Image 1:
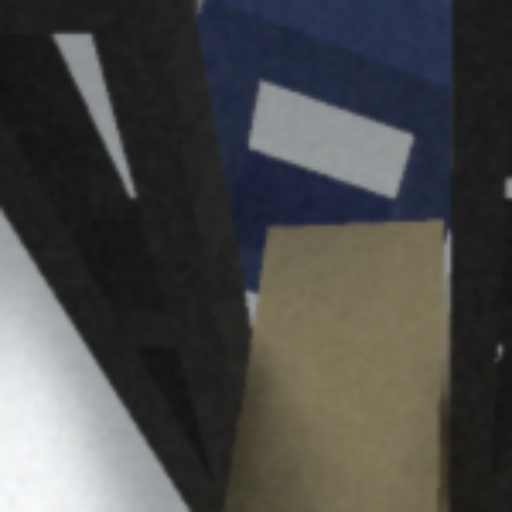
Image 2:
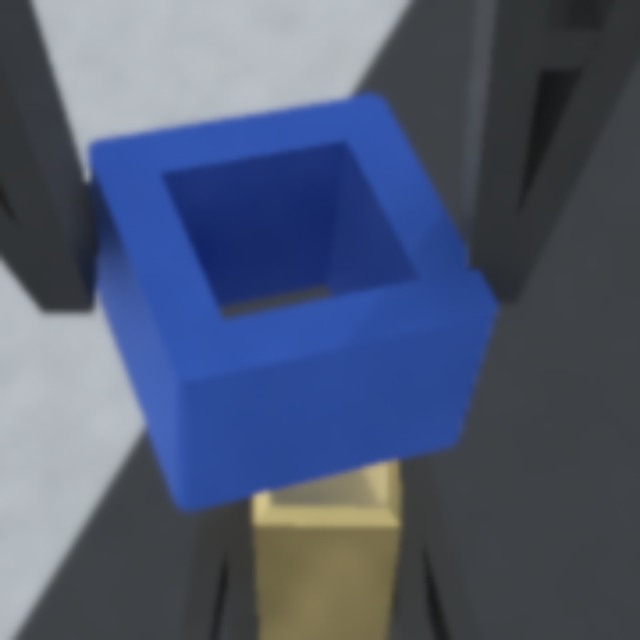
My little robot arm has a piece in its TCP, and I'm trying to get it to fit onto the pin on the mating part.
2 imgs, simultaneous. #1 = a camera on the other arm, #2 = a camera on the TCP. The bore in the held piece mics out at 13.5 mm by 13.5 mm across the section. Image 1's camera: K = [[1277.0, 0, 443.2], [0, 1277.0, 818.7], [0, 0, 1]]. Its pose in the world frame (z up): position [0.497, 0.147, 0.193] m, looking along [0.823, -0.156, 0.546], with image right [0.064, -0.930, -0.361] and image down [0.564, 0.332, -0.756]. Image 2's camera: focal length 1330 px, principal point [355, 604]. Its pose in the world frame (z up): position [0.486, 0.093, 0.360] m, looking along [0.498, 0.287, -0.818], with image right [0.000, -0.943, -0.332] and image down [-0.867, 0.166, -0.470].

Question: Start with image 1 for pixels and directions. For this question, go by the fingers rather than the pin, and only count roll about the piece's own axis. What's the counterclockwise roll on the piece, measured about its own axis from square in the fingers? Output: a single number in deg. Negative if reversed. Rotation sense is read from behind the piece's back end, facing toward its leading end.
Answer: 20
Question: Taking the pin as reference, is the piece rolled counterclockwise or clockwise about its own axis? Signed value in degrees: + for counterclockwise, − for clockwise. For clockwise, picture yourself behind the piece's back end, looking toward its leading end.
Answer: 20
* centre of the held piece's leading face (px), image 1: [316, 190]
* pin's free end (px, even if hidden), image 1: [365, 293]
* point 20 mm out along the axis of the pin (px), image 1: [376, 149]
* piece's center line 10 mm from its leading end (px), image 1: [333, 125]
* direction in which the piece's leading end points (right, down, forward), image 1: [-0.08, 0.82, -0.57]
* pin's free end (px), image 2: [327, 458]
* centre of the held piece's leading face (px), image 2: [274, 366]
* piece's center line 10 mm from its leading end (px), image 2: [283, 271]
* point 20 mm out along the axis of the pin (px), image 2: [334, 290]
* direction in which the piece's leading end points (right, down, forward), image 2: [-0.12, 0.50, 0.86]
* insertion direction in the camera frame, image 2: [-0.04, 0.50, 0.87]
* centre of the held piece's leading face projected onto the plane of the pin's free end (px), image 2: [276, 465]
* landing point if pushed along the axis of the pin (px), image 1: [305, 285]
